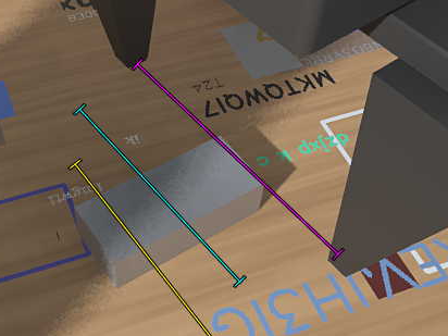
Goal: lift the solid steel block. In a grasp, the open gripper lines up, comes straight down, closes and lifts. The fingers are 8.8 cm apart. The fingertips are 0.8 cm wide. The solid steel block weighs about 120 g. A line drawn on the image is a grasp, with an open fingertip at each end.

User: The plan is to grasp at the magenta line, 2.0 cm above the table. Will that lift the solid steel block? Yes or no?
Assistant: No
